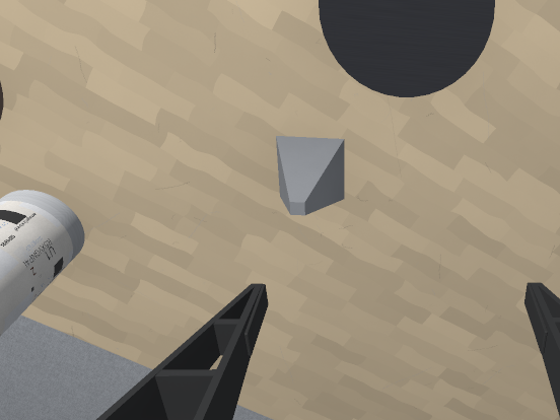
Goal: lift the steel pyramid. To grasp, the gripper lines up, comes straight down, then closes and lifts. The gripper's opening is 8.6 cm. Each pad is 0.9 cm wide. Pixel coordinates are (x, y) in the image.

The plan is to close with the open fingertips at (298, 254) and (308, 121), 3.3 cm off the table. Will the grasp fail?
No.
